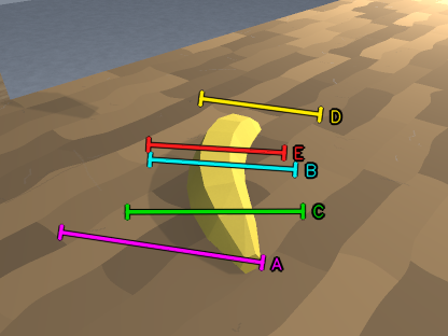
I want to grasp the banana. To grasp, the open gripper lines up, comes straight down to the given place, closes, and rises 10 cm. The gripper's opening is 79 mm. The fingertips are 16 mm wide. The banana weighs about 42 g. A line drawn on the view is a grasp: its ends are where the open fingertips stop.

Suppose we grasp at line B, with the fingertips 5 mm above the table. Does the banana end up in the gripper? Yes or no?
Yes
